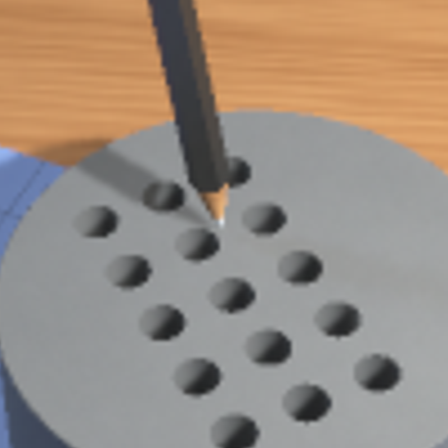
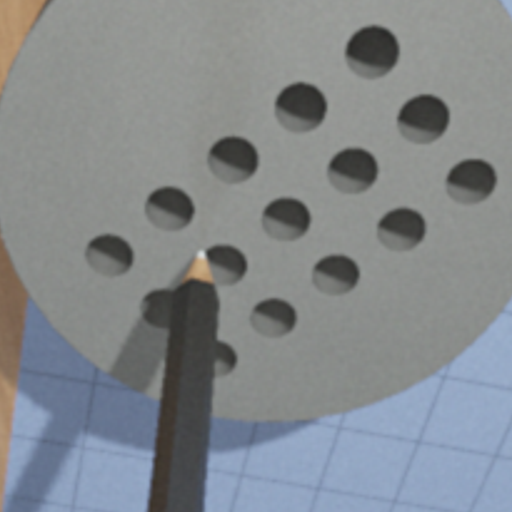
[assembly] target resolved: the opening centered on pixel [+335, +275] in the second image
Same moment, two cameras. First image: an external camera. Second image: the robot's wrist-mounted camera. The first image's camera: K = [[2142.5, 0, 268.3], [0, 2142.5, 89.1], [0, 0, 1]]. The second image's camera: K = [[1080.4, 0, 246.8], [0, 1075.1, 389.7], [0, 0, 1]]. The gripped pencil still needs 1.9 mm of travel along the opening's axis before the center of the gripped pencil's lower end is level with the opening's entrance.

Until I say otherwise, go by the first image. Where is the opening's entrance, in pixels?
(162, 322)
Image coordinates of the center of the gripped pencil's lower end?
(220, 226)
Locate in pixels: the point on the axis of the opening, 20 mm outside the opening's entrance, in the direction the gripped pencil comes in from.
(158, 248)
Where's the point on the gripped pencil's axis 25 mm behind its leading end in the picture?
(198, 128)
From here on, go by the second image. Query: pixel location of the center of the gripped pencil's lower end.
(201, 252)
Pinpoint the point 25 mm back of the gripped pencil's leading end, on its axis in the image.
(191, 346)
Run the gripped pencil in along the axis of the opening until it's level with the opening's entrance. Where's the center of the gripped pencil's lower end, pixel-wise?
(201, 247)
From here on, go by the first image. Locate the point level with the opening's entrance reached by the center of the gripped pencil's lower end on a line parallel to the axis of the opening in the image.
(220, 233)
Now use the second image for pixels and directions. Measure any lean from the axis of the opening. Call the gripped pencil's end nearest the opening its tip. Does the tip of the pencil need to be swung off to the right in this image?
No.
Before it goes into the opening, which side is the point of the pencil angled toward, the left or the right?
It's angled toward the right.
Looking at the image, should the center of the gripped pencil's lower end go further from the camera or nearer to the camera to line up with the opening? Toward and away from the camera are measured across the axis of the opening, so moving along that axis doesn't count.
further
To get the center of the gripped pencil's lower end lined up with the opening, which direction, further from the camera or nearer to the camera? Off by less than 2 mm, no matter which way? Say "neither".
further
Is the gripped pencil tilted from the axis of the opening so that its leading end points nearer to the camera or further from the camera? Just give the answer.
nearer
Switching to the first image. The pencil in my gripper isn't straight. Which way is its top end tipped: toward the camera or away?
Away from the camera.
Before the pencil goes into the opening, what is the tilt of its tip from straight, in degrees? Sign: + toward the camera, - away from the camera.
+3°
